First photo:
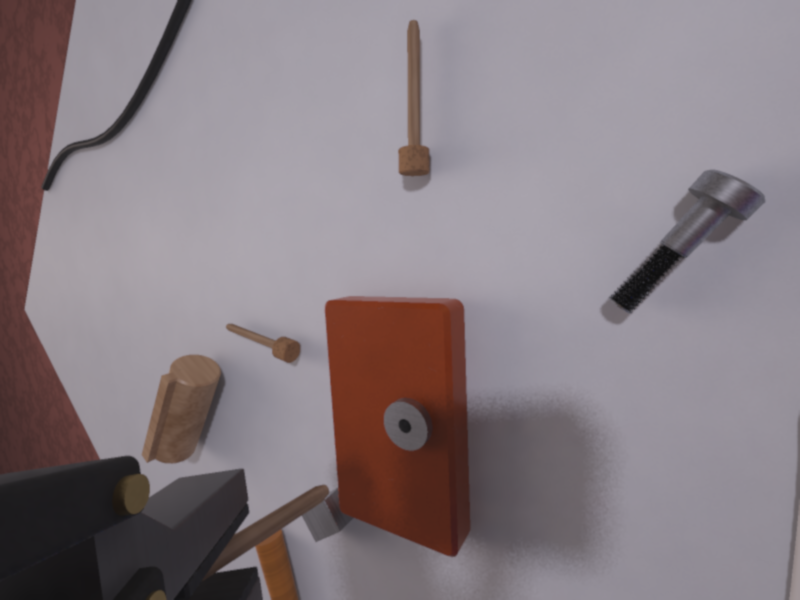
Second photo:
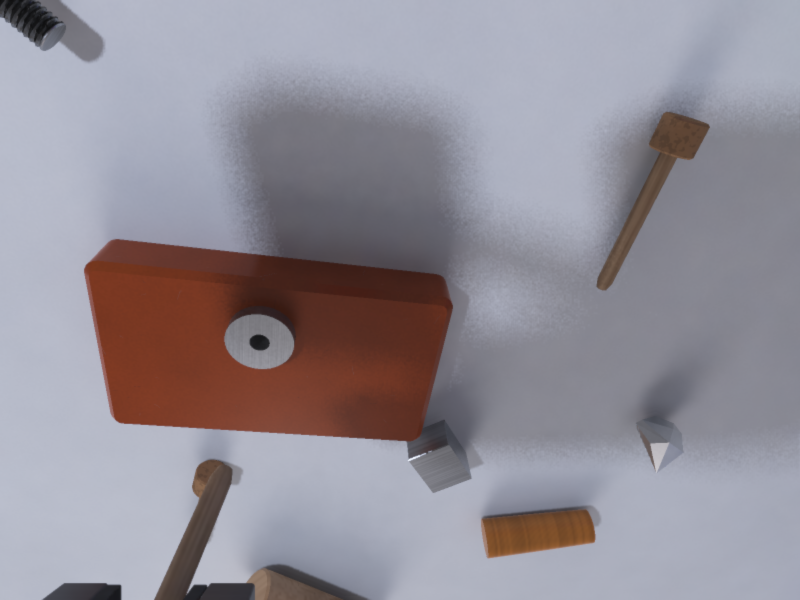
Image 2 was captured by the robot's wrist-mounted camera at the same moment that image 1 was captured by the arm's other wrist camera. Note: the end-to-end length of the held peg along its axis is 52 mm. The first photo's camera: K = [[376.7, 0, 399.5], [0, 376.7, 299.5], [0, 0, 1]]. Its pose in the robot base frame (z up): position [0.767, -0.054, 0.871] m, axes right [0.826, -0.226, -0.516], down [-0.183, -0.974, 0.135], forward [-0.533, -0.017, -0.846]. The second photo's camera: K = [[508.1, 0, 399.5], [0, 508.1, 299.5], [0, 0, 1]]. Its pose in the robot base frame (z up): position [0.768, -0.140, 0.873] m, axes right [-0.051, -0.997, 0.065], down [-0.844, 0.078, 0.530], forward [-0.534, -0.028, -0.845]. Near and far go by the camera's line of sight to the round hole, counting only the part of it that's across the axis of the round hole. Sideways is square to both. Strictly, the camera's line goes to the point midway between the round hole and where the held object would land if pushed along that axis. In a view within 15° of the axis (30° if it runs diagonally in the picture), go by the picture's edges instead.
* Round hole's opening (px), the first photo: (404, 426)
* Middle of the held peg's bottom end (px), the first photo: (325, 490)
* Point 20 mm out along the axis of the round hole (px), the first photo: (374, 451)
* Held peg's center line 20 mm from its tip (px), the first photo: (266, 526)
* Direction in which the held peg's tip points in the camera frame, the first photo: [0.53, -0.01, 0.85]
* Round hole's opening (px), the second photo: (259, 342)
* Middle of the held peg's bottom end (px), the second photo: (225, 469)
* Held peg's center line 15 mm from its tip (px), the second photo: (197, 535)
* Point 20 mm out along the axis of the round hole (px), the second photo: (246, 390)
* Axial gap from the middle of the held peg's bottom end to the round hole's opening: 44 mm
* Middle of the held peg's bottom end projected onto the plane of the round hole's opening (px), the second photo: (259, 344)
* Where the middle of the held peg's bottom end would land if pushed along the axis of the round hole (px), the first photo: (403, 426)
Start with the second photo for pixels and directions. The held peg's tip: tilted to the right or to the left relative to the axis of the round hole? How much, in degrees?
7° right
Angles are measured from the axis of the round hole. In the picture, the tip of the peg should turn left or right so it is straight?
left
